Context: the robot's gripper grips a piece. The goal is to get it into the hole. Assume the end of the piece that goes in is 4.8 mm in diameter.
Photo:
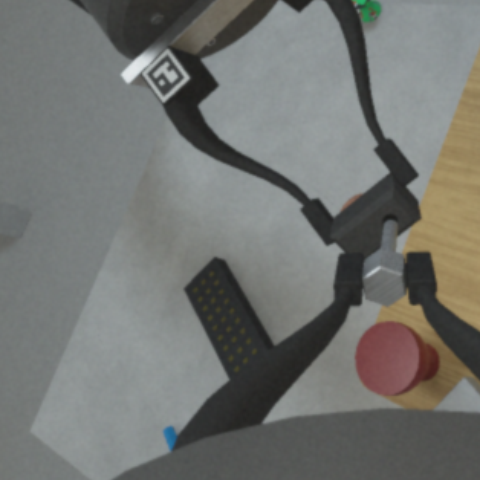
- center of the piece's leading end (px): (391, 226)
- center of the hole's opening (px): (390, 222)
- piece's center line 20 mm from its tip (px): (387, 255)
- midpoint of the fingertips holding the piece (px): (384, 263)
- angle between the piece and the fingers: 5°
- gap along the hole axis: 1.19 cm
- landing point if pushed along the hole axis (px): (390, 213)
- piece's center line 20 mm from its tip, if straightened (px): (392, 252)
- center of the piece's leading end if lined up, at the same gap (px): (391, 235)
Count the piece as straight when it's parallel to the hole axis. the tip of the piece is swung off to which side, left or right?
right
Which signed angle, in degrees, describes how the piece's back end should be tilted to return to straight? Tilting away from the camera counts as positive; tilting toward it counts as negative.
-4°
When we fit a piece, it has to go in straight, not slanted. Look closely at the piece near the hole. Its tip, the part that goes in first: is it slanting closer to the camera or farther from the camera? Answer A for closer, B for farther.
A
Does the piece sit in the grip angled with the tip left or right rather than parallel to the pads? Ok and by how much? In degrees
4° right
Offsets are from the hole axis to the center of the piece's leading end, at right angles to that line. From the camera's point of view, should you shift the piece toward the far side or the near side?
The far side
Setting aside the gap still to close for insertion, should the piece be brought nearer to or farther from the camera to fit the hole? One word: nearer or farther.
farther
